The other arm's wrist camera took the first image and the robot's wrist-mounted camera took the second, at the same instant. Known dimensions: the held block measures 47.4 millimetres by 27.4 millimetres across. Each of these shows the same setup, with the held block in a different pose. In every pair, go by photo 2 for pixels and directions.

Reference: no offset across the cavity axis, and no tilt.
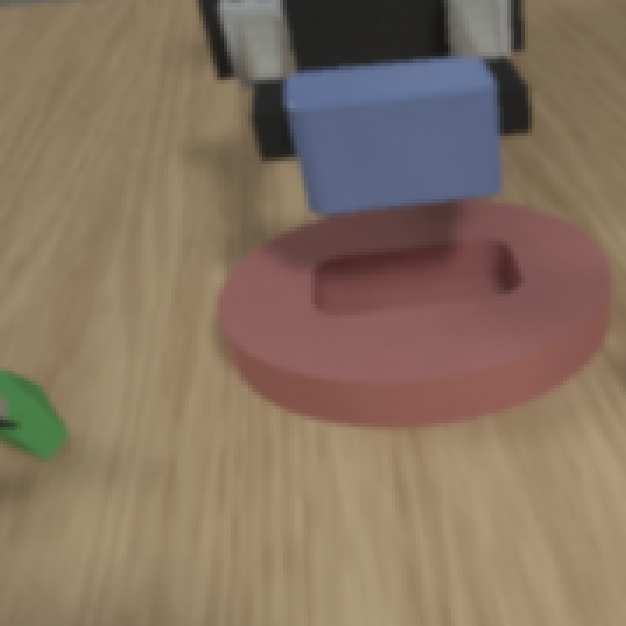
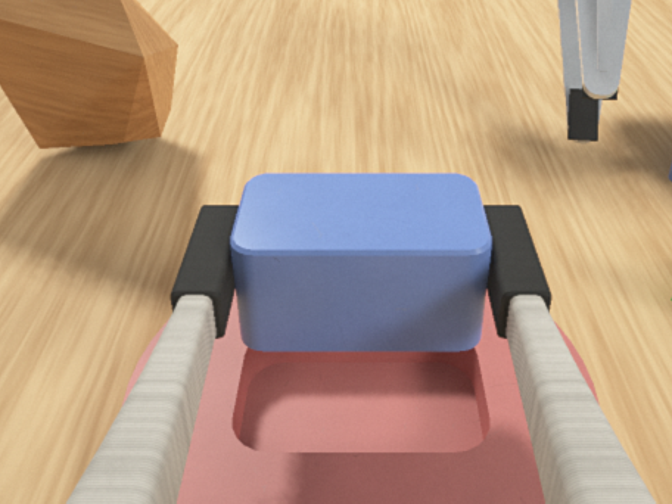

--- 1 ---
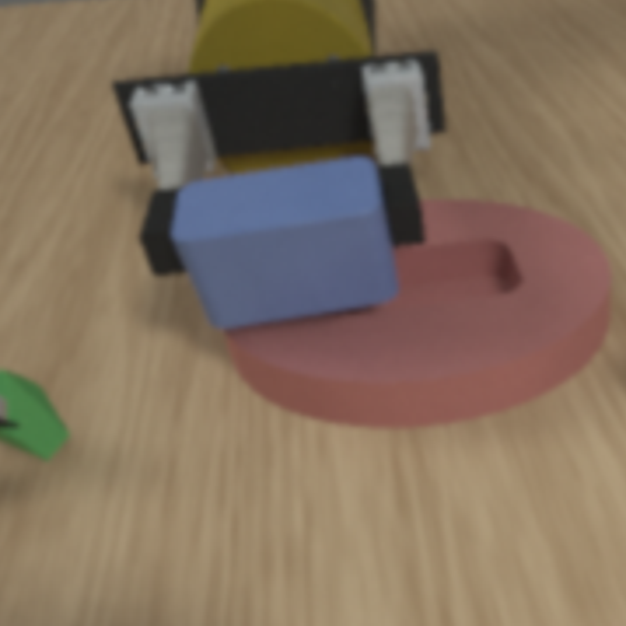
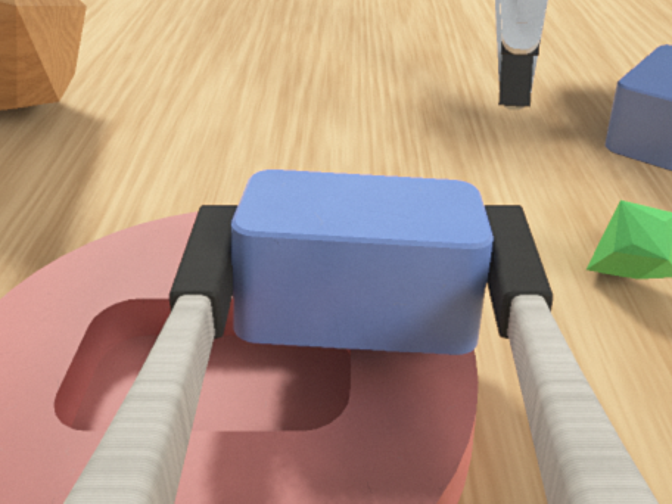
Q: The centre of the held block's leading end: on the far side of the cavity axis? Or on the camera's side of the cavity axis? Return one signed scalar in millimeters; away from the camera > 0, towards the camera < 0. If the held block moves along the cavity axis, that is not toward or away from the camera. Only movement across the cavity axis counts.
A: 5
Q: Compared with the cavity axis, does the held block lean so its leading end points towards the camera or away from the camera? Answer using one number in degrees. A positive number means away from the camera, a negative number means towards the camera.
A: -5.7

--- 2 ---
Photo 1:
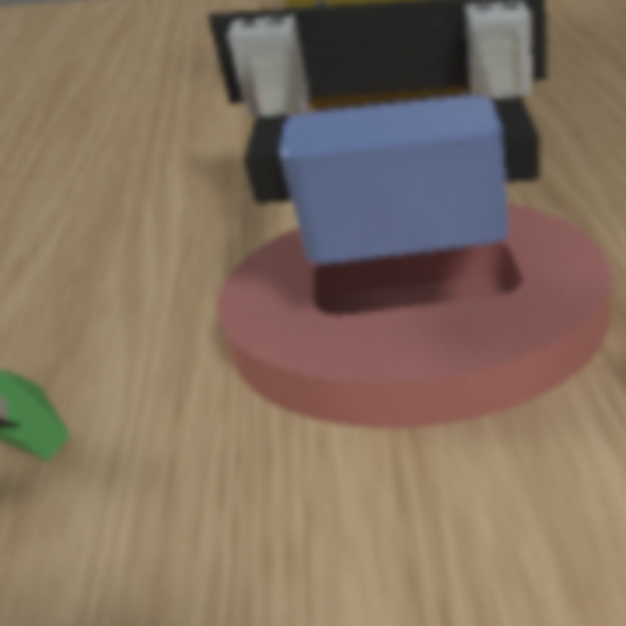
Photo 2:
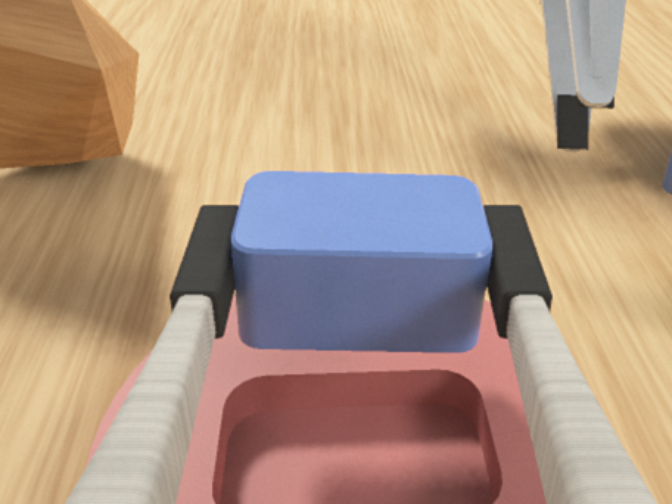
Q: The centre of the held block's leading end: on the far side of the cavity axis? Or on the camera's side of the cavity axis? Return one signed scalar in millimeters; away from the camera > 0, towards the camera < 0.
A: 18
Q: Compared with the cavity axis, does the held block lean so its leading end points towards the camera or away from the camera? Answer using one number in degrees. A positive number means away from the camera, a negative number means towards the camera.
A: 0.4

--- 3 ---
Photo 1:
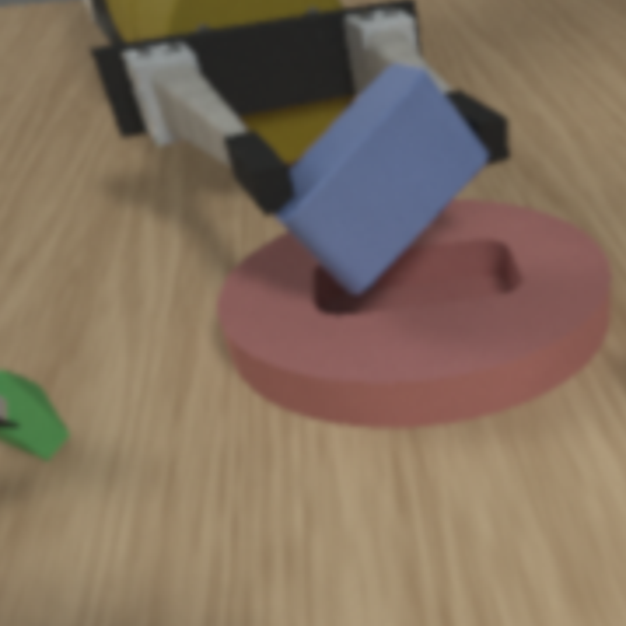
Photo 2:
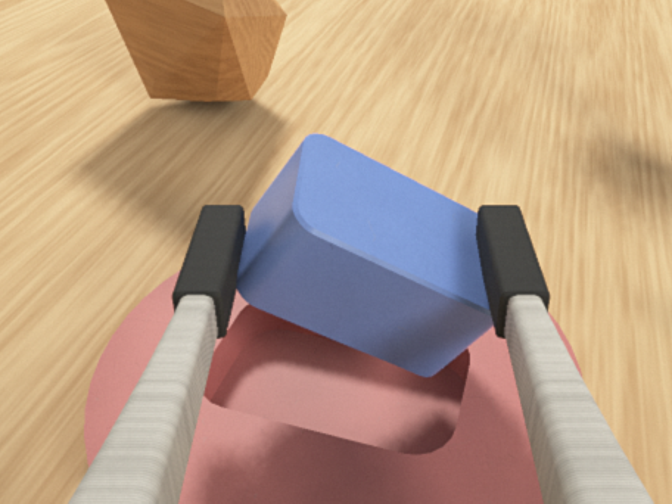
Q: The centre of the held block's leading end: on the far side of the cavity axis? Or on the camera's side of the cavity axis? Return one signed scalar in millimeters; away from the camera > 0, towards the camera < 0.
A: 4
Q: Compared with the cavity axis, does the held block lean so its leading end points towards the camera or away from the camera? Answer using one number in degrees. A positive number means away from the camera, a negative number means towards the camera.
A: 12.0

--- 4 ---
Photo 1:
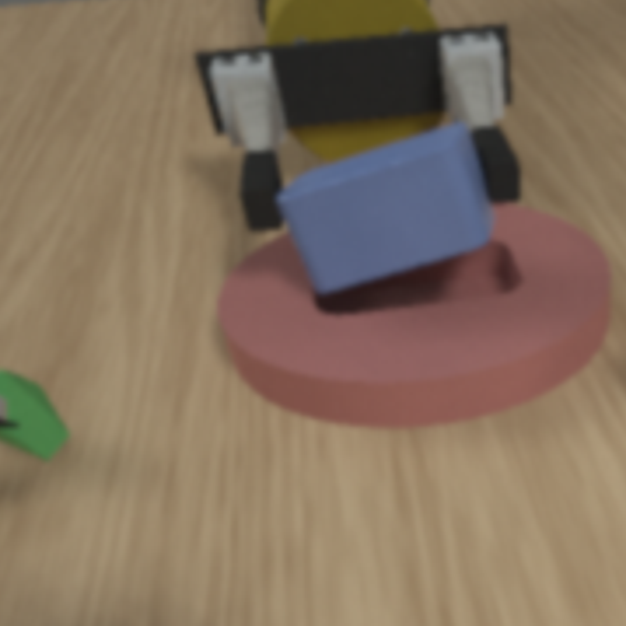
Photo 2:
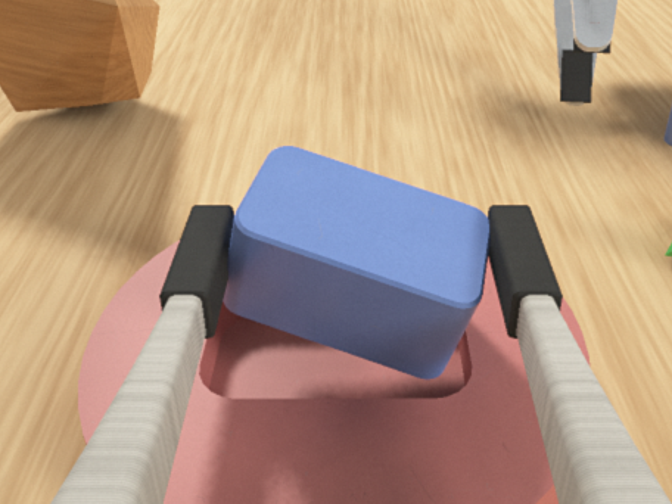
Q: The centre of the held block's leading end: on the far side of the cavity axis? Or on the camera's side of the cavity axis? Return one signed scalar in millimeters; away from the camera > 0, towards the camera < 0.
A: 3
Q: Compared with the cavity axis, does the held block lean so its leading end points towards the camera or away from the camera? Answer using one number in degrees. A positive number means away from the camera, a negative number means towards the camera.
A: 11.2

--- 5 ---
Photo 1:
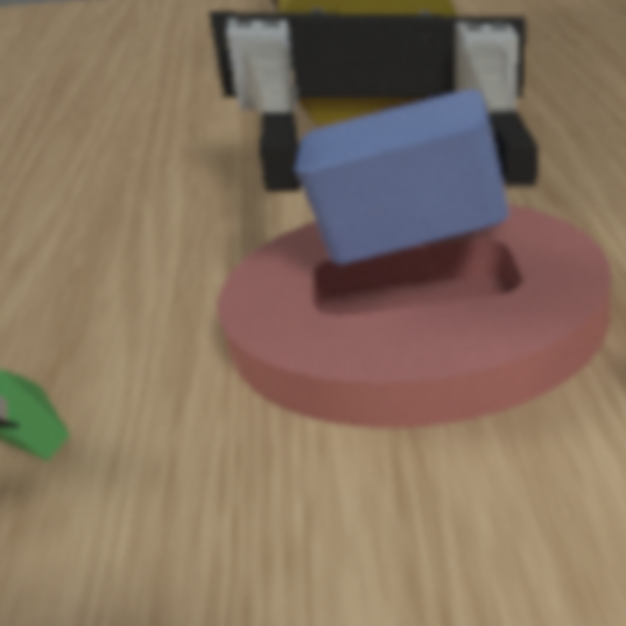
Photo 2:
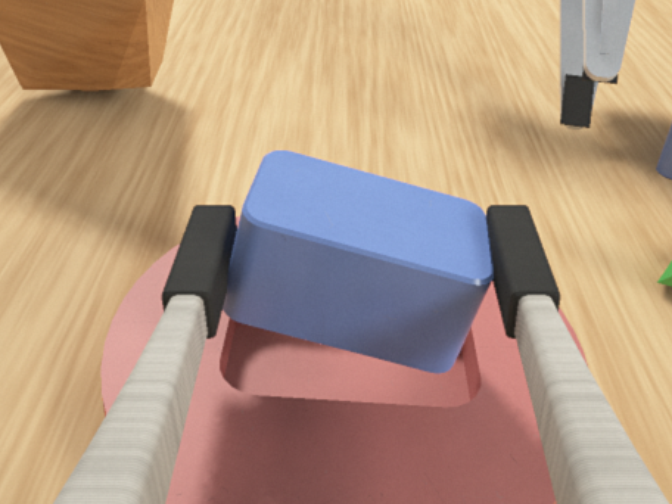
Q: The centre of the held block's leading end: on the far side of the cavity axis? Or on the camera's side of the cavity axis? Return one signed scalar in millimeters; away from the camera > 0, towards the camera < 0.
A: -3
